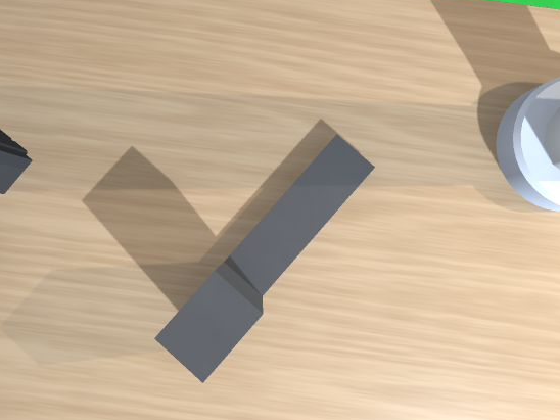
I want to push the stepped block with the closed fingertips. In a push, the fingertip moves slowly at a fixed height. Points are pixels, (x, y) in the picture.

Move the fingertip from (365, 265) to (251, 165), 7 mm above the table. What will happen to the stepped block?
It slides, and turns counterclockwise by about 45° (seen from above).
